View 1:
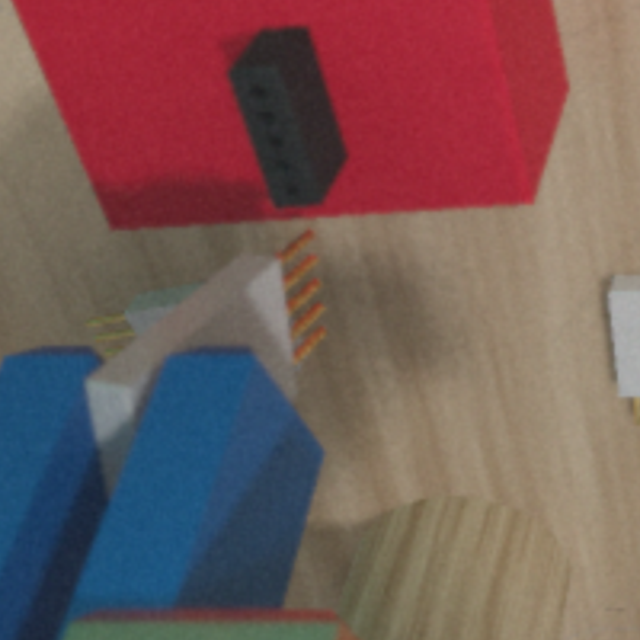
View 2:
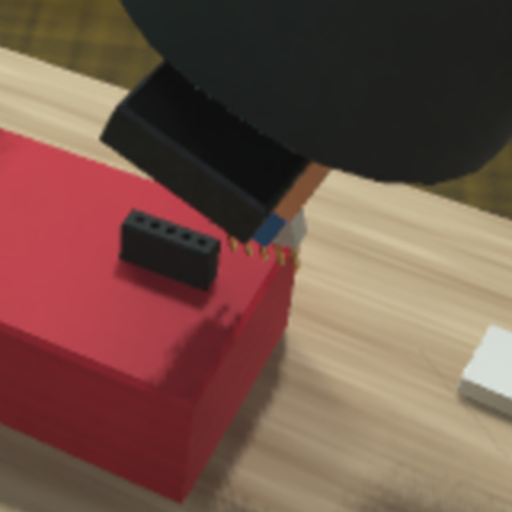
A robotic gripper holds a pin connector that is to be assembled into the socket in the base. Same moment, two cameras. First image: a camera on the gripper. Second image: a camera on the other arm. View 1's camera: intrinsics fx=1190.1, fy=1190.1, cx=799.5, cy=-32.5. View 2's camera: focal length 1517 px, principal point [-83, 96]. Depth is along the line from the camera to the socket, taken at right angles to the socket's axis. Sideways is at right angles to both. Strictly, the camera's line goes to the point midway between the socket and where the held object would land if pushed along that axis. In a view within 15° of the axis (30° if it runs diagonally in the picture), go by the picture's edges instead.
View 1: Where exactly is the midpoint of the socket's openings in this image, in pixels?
[273, 143]

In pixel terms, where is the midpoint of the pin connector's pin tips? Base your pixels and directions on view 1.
[316, 283]

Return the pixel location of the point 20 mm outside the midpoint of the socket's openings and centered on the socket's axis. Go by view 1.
[163, 307]

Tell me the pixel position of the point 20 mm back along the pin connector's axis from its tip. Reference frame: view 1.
[160, 427]

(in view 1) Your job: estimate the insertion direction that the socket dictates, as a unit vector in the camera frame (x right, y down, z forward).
[0.00, -0.46, 0.89]

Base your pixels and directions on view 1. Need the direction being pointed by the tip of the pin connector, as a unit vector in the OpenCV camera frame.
[0.21, -0.30, 0.93]

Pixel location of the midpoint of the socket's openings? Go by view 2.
[170, 230]

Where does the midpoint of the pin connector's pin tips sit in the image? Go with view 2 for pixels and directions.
[264, 258]

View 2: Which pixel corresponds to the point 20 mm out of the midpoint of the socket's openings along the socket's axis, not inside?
[179, 127]

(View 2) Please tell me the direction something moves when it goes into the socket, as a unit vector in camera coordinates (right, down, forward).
[0.04, 0.80, 0.60]

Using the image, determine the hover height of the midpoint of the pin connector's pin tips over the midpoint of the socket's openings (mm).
1.1 mm

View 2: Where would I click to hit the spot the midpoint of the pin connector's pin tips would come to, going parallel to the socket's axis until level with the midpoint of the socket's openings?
[264, 263]

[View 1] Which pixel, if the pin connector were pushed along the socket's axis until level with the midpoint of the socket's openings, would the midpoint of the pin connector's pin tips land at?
[320, 275]

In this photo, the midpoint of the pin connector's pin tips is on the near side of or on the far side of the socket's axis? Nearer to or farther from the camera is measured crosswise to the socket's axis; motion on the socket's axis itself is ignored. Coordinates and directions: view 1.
Far side

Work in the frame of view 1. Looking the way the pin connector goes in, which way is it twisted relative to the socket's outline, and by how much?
Clockwise, 4°

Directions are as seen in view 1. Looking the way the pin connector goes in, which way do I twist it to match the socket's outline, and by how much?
Counterclockwise, 4°
